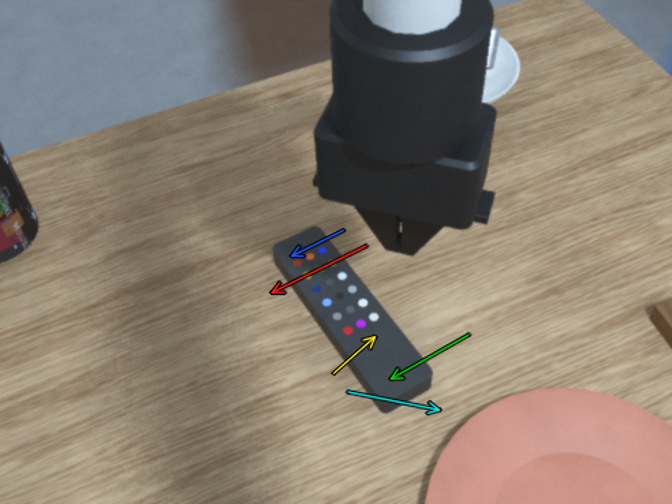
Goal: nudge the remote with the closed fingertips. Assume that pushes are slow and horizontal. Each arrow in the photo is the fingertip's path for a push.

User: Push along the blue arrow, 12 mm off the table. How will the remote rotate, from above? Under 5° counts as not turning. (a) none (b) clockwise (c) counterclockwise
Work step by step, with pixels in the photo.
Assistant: The push goes from (343, 230) to (291, 256).
In the photo, it goes mostly left.
The center of mass is at (347, 312).
The push's line passes above the center of mass.
Pushing left, above the center of mass, turns it counterclockwise.
Answer: c
